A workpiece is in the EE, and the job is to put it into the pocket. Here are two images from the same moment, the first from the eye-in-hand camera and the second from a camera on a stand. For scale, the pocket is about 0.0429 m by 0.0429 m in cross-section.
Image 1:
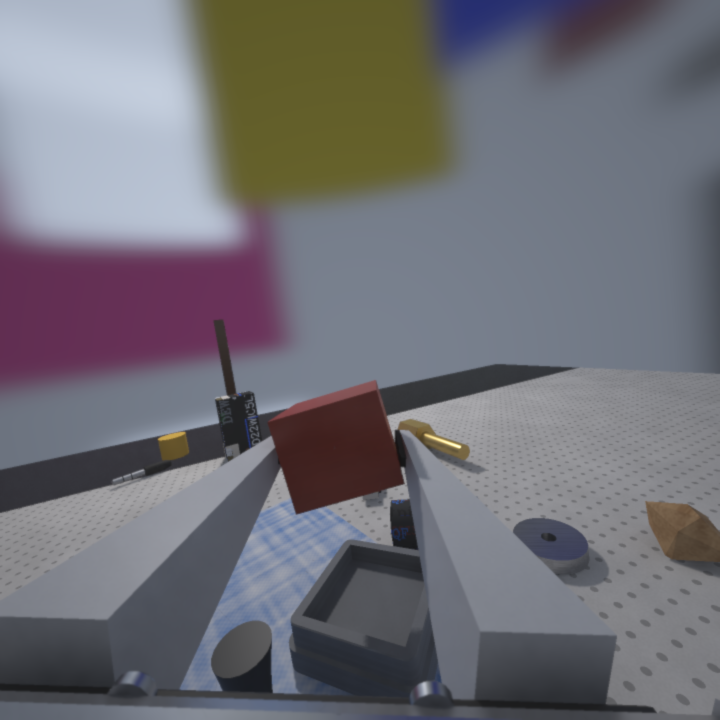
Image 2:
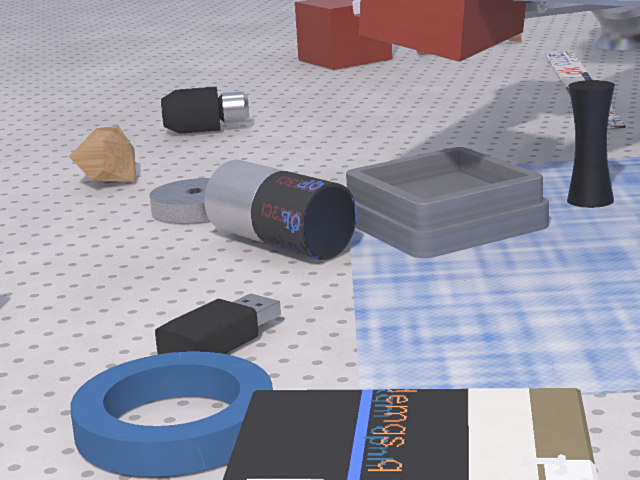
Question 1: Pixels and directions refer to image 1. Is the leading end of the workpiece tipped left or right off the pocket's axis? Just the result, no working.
right
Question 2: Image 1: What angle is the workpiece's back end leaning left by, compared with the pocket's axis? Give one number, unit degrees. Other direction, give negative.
+9
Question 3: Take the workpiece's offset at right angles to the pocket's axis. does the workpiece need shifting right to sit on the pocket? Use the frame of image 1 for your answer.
yes
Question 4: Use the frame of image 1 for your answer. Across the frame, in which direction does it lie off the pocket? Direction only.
left
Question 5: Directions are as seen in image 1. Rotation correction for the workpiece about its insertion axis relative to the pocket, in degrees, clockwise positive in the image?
+23
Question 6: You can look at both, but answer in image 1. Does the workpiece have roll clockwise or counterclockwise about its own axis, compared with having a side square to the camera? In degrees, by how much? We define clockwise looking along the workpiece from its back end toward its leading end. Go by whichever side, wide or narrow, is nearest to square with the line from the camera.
10° clockwise
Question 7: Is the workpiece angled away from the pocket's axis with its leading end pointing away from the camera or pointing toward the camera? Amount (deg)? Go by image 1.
5° toward
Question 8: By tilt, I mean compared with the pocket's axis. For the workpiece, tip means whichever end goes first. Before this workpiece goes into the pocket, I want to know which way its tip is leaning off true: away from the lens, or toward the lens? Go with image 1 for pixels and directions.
Toward the lens
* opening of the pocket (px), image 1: [372, 585]
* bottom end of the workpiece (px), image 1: [353, 477]
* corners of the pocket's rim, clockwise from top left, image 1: [350, 544], [432, 558], [405, 646], [301, 615]
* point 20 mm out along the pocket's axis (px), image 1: [365, 541]
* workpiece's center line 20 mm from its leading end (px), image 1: [339, 431]
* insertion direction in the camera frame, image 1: [0.14, 0.99, 0.09]
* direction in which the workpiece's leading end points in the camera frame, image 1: [0.29, 0.96, 0.02]
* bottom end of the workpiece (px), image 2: [441, 33]
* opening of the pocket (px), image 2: [442, 173]
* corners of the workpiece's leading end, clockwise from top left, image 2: [358, 35], [425, 8], [523, 32], [459, 62]
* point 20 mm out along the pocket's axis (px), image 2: [440, 117]
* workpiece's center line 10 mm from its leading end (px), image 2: [443, 5]
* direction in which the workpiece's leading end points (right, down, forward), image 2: [-0.02, 0.89, 0.46]
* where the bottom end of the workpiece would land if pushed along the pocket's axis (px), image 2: [445, 172]
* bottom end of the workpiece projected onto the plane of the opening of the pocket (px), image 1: [369, 586]
